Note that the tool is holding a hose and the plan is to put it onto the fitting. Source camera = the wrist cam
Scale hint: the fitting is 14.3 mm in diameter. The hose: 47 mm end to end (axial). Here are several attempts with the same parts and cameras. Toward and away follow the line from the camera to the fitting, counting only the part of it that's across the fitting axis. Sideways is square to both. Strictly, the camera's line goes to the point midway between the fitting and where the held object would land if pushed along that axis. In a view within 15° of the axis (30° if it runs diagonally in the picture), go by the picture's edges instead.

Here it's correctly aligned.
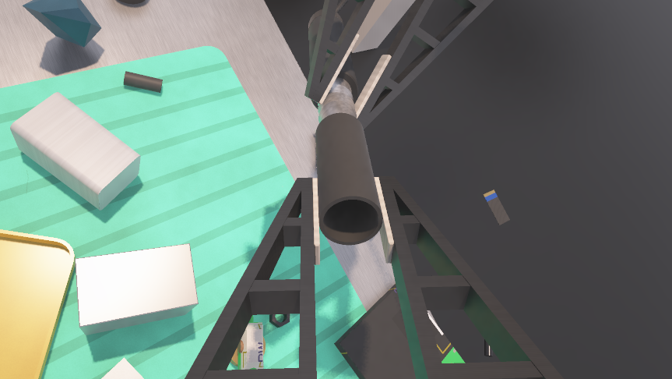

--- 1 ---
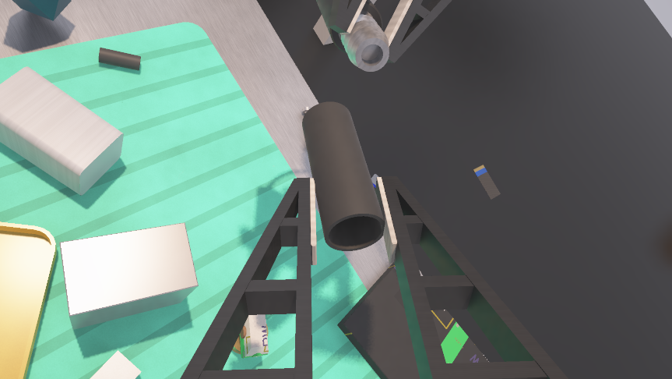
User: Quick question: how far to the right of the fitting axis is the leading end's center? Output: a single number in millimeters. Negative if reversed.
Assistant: -21.8

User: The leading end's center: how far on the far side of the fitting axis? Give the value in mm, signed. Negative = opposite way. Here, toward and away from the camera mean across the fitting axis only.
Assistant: 13.4

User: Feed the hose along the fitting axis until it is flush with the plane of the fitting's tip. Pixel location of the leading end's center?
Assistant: [325, 115]

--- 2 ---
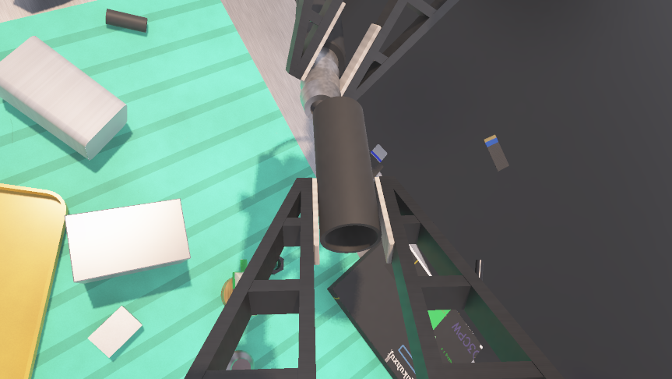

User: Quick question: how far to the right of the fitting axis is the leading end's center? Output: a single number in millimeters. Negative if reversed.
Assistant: 5.5

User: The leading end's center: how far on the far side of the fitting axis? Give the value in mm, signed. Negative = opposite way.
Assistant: 1.5

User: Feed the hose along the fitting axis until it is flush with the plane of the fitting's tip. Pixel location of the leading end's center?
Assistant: [337, 111]

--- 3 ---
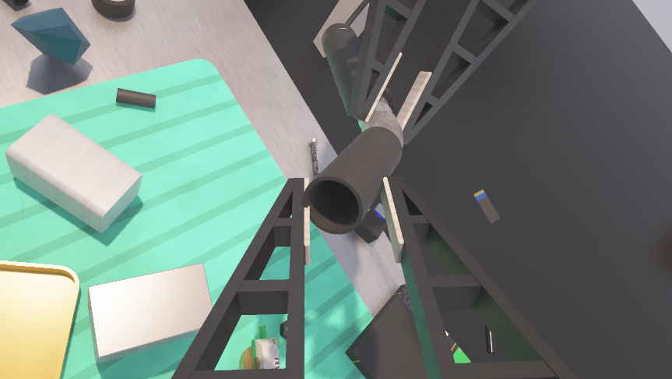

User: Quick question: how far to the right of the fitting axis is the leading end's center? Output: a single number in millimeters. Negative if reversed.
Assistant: -3.8

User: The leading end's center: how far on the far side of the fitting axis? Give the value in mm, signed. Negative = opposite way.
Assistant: -2.8

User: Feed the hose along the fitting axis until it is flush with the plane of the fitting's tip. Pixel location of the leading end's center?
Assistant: [376, 143]

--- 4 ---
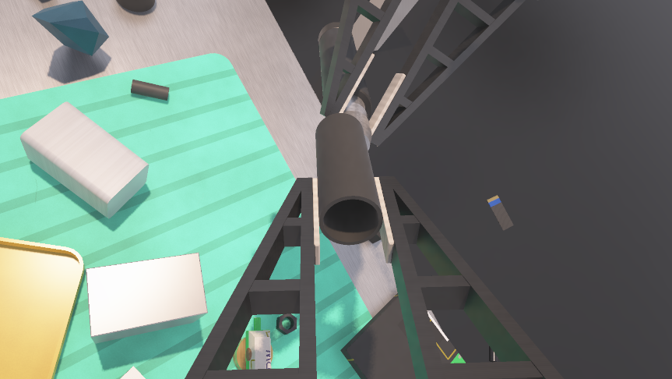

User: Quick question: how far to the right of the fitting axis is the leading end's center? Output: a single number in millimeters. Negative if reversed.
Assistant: -4.8

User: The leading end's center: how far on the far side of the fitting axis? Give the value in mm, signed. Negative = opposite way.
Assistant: -7.5

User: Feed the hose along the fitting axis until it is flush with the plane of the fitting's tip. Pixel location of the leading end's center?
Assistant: [338, 129]

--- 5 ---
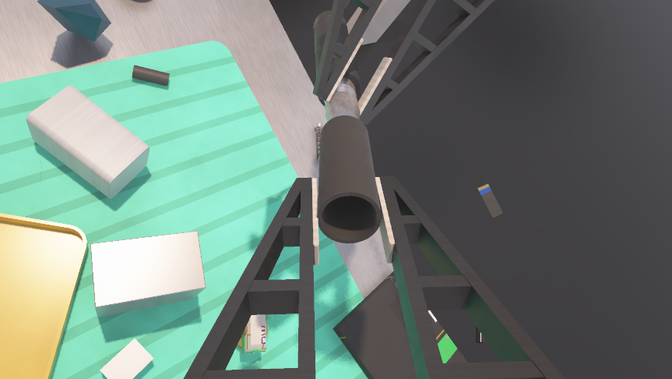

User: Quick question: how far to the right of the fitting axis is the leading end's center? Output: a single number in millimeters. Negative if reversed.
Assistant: -0.7

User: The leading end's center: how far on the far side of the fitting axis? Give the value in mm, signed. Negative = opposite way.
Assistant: -5.8

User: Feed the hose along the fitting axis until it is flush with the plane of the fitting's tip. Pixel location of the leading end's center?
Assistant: [340, 110]

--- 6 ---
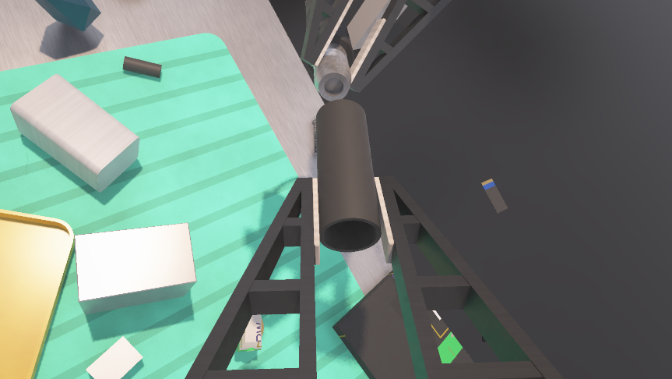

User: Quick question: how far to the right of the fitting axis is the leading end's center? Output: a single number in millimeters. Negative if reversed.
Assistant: 0.9

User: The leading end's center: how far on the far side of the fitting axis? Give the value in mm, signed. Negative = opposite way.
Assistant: 3.8

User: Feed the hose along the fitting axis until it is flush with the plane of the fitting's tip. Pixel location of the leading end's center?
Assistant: [337, 96]

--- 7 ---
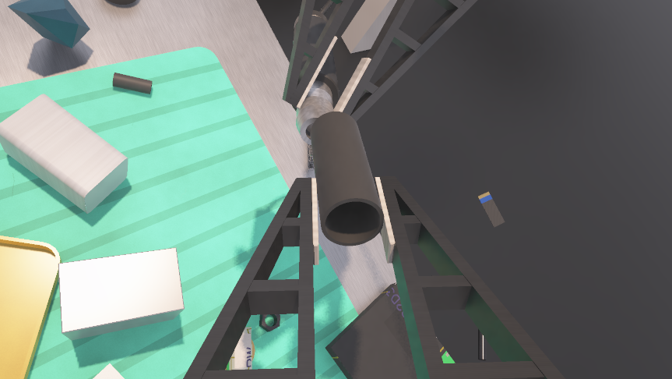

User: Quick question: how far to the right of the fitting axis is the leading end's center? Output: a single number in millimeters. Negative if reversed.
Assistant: 6.4

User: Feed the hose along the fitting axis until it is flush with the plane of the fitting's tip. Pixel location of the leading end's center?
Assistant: [334, 131]
